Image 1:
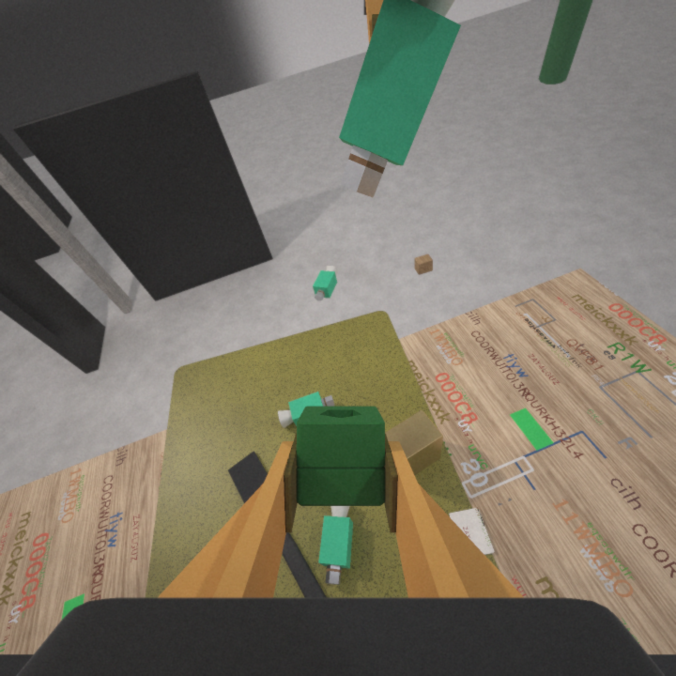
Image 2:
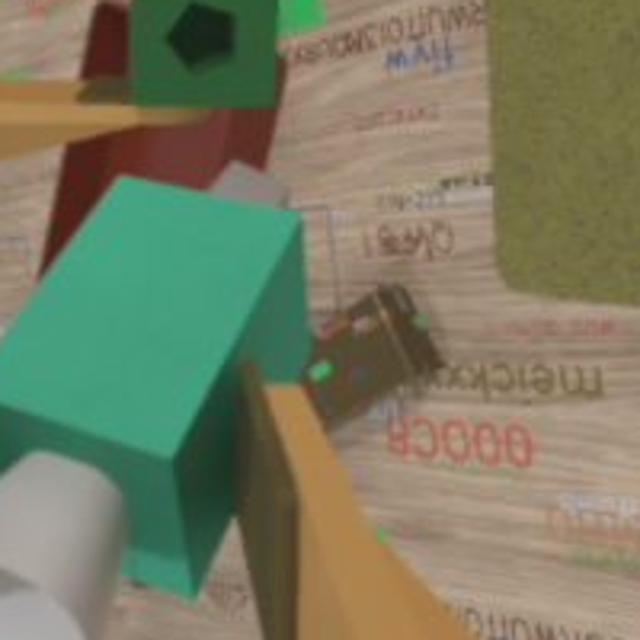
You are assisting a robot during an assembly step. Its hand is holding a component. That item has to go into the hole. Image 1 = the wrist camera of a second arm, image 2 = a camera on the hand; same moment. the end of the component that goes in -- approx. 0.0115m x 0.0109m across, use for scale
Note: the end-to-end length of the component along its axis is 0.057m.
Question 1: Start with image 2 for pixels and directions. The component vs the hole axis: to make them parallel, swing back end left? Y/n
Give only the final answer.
no

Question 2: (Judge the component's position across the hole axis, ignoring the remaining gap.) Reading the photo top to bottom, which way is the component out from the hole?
Toward the bottom

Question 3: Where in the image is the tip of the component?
(253, 199)

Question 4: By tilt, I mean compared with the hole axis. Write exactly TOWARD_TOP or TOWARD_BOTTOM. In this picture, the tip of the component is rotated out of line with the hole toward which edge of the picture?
TOWARD_TOP

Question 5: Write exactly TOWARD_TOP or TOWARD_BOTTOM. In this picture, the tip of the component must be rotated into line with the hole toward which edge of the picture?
TOWARD_BOTTOM

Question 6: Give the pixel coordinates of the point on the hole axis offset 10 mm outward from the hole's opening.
(207, 49)

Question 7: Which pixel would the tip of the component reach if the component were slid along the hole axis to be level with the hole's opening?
(208, 66)

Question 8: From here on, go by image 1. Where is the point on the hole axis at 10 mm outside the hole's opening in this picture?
(340, 381)

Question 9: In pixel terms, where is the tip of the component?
(356, 190)

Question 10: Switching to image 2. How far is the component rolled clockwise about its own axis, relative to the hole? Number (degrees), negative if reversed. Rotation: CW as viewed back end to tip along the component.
-2

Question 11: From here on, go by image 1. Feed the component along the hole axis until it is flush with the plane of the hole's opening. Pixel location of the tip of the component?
(356, 412)

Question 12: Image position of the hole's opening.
(340, 413)

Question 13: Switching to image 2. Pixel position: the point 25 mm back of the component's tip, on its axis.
(164, 348)

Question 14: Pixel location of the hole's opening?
(203, 38)

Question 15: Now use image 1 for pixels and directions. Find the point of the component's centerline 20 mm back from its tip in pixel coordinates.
(381, 122)

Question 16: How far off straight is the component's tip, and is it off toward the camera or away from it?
28°, away from the camera

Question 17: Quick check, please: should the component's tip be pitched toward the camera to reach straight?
Yes
